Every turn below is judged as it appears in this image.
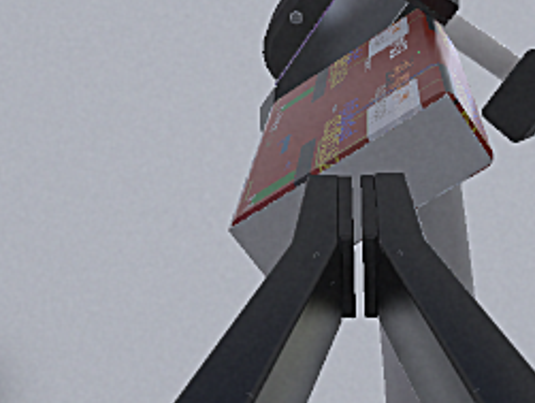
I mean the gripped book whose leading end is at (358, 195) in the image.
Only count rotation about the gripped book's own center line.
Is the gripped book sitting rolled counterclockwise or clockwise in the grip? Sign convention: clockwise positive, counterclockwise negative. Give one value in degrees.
21

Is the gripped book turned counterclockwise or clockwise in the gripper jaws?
Clockwise
